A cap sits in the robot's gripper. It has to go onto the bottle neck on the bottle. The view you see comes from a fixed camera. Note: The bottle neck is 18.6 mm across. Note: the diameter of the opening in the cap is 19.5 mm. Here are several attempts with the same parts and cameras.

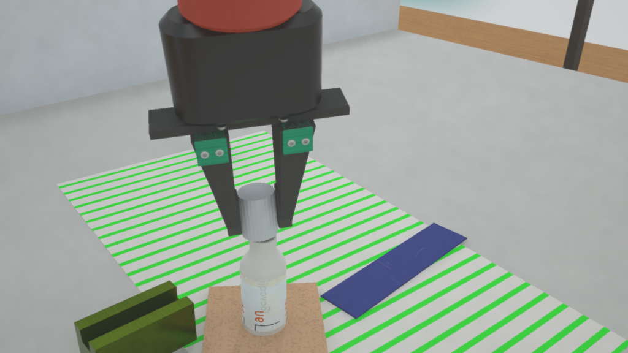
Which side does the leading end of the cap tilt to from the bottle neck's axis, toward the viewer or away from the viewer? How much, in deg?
away, 0.3 degrees
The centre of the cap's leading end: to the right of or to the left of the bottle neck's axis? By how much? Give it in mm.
left, 1.8 mm
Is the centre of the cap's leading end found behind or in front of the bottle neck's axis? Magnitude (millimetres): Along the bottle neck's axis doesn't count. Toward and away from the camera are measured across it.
in front, 1.6 mm
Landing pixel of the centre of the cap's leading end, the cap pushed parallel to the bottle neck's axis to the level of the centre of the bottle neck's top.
[260, 236]
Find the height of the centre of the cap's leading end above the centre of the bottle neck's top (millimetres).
4.4 mm

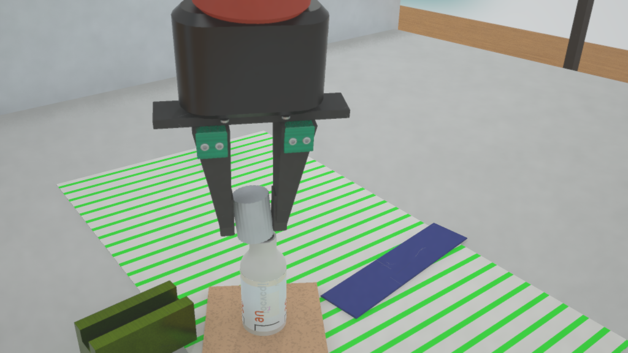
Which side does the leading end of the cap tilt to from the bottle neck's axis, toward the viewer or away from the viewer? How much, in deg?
away, 0.5 degrees
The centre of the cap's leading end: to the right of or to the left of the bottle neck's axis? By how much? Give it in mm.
left, 4.8 mm
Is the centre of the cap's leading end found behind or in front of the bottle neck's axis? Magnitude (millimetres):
in front, 0.7 mm
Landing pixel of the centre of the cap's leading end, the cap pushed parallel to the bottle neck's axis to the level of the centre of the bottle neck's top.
[255, 236]
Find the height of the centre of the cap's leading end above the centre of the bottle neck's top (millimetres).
2.1 mm

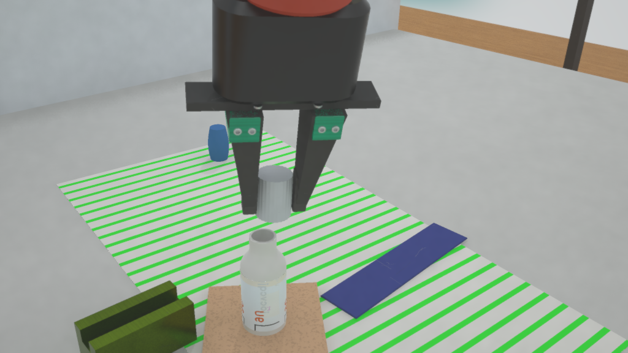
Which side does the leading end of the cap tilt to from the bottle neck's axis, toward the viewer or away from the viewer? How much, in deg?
away, 1.5 degrees
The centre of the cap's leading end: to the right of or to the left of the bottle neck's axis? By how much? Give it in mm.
right, 7.1 mm
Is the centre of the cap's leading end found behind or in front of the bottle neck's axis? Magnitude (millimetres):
behind, 9.5 mm
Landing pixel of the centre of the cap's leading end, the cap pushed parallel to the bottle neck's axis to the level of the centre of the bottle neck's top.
[273, 227]
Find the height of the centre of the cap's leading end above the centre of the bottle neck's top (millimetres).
11.7 mm

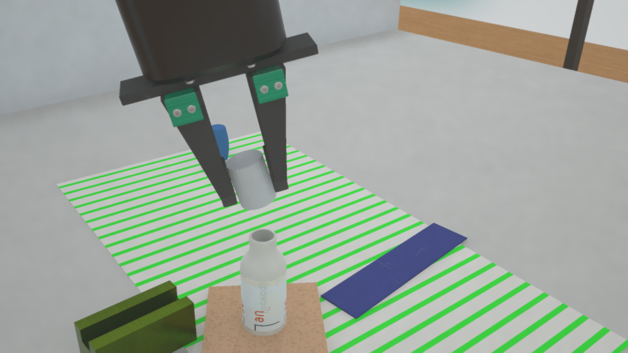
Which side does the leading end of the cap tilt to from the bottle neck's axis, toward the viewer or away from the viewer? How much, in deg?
away, 1.8 degrees
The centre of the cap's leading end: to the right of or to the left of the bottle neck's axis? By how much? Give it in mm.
left, 2.2 mm
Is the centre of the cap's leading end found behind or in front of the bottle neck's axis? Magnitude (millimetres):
behind, 1.3 mm
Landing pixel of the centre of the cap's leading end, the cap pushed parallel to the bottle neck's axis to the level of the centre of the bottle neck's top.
[259, 234]
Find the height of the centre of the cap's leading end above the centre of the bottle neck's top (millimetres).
27.4 mm

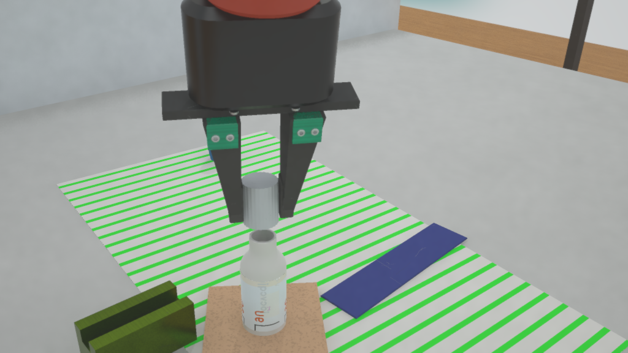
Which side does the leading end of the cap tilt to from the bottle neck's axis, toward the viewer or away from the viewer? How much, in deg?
0.0 degrees
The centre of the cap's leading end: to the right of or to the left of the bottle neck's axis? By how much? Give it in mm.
left, 1.1 mm
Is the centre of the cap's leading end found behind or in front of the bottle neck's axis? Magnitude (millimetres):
behind, 5.0 mm
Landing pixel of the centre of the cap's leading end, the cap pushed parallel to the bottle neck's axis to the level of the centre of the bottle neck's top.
[261, 231]
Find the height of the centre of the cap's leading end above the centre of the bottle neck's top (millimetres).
8.8 mm

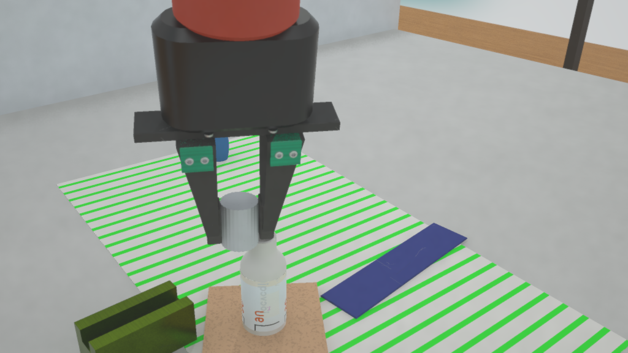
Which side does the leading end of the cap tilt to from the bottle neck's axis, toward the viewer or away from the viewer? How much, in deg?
0.0 degrees
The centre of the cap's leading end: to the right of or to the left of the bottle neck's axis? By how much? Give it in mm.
left, 15.3 mm
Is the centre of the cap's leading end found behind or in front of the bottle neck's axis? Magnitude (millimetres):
in front, 9.3 mm
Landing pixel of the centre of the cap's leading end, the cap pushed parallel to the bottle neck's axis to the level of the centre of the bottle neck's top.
[239, 244]
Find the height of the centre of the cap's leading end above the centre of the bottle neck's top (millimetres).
2.1 mm

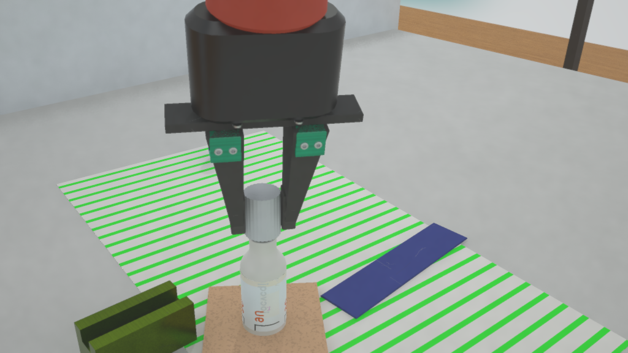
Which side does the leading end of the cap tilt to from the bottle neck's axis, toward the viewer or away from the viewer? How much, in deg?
0.0 degrees
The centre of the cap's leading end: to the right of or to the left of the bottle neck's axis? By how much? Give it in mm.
0.0 mm
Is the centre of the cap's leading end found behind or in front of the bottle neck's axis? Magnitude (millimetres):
0.0 mm
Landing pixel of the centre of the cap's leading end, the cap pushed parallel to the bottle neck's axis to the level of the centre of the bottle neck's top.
[262, 235]
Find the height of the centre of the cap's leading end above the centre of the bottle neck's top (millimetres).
3.0 mm

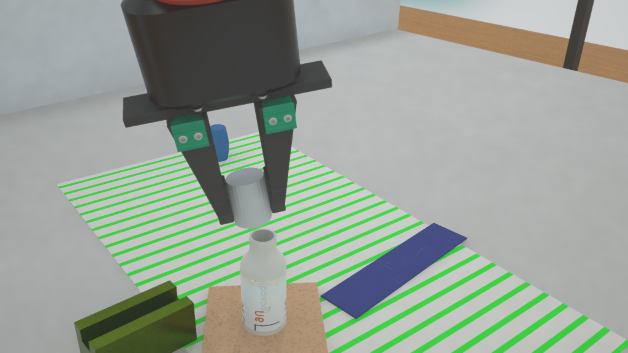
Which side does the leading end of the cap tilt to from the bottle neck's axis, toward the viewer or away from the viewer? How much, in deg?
away, 0.1 degrees
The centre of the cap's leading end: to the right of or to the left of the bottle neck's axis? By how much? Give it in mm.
left, 5.9 mm
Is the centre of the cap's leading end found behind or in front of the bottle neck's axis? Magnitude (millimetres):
in front, 8.6 mm
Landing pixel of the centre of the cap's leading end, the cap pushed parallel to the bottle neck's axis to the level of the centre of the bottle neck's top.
[254, 243]
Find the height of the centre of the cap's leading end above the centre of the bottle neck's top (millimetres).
19.0 mm
